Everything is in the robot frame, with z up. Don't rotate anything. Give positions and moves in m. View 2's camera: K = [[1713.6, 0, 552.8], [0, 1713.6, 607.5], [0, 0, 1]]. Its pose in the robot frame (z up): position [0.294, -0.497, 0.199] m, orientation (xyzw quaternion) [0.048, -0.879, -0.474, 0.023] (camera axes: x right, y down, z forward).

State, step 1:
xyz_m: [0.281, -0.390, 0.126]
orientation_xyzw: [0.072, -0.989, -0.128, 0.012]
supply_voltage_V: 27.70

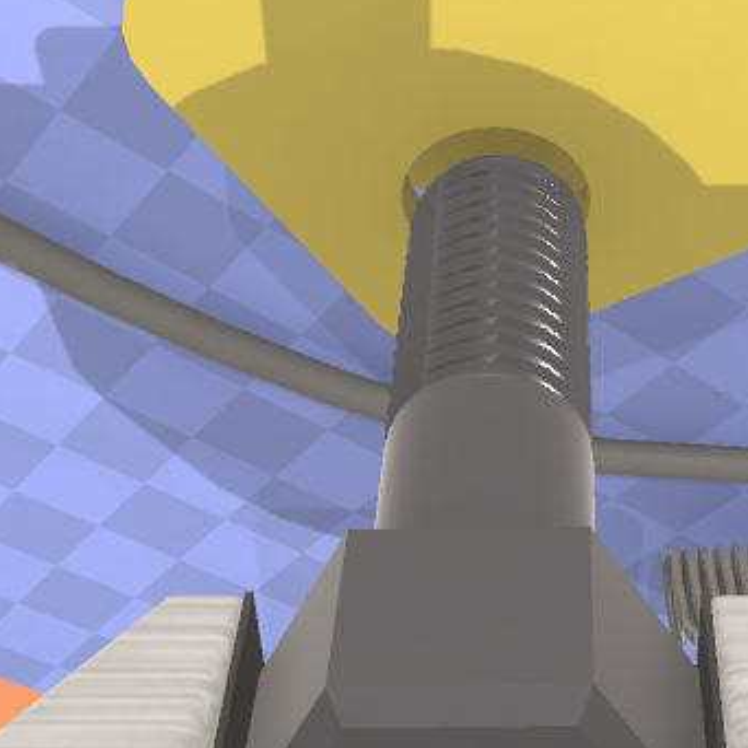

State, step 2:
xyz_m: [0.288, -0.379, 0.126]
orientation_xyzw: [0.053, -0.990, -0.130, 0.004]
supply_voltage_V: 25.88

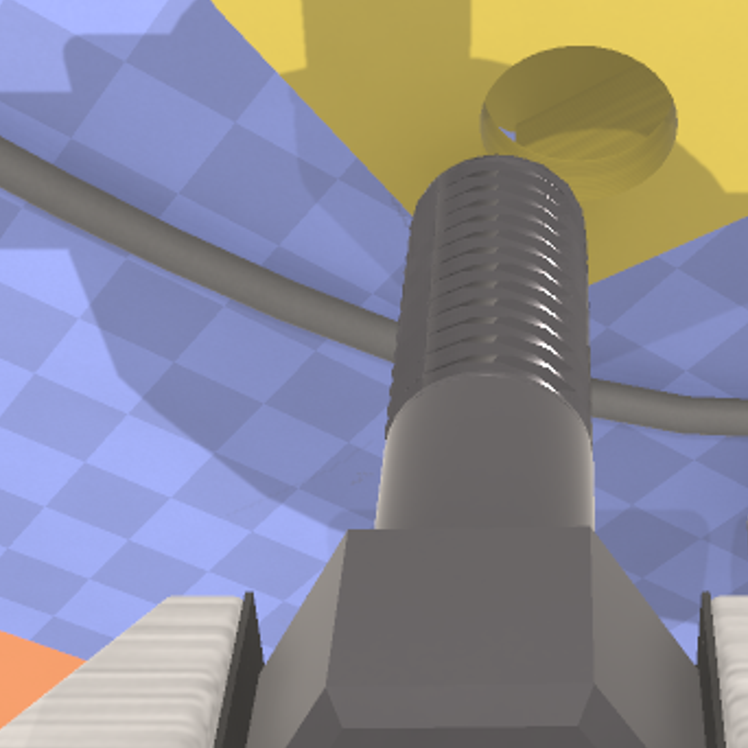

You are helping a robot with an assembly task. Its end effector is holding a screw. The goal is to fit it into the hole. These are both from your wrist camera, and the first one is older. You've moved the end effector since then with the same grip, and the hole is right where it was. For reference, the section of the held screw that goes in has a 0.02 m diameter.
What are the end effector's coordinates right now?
[0.288, -0.379, 0.126]
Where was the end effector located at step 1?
[0.281, -0.390, 0.126]
